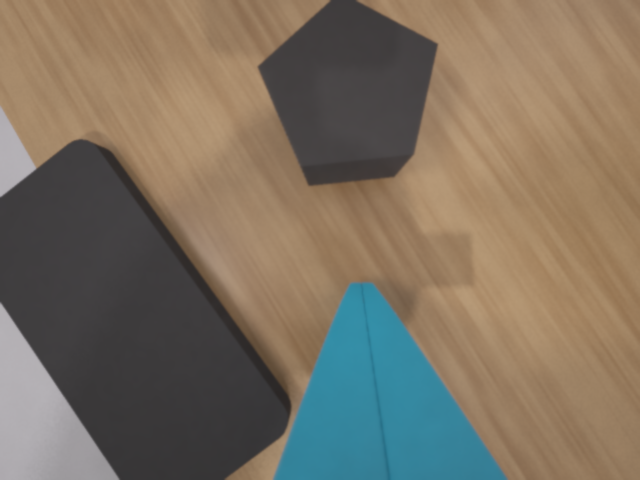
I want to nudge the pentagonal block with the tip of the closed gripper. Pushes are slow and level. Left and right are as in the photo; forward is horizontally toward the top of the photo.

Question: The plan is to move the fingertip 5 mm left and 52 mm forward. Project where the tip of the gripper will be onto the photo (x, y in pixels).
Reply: [348, 149]

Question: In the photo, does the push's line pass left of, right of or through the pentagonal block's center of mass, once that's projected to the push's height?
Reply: Through it

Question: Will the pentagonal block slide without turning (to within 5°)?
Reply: Yes.
